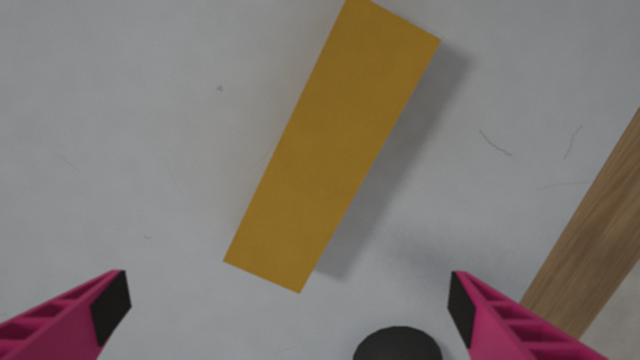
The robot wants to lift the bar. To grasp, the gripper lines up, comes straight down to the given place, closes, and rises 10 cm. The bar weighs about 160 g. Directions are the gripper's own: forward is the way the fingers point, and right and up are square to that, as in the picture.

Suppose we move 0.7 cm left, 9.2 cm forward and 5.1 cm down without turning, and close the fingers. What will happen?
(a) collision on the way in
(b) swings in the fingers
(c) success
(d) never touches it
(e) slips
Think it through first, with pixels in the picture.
Open fingertips: [209, 271] and [375, 271]
Their height above the table: 1.7 cm
Way in: clear.
The fingers overlap it by 1.2 cm from their tips.
They meet a corner or a slope.
That's too steep for friction to hold.
Answer: e
